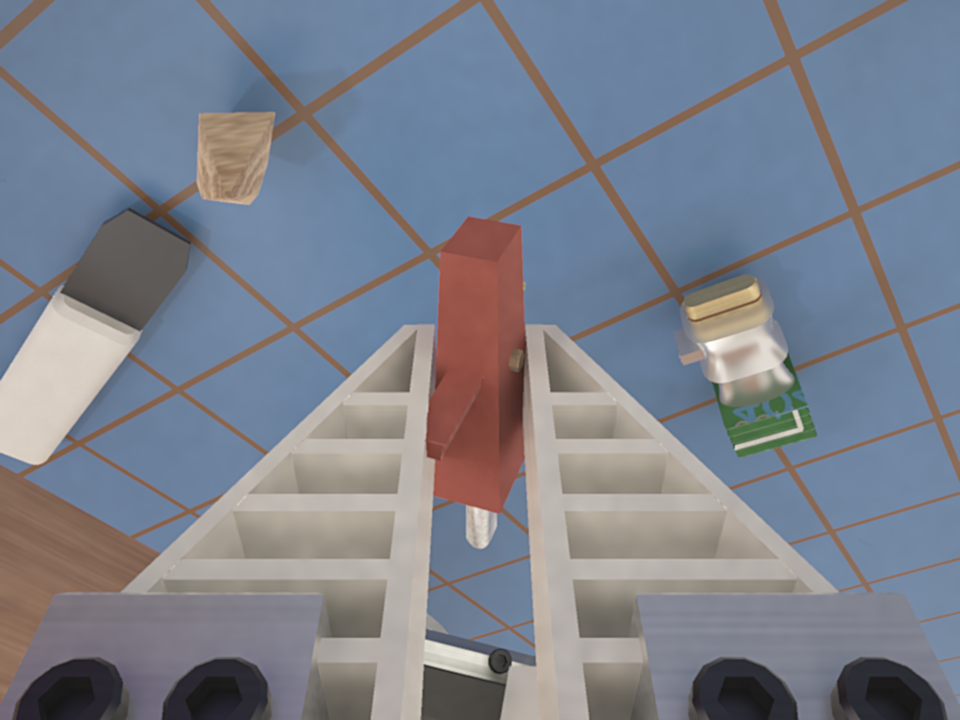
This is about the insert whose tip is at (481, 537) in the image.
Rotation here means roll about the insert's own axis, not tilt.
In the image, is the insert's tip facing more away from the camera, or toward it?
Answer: Away
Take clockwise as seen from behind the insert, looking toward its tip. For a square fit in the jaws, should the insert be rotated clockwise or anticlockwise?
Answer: Anticlockwise
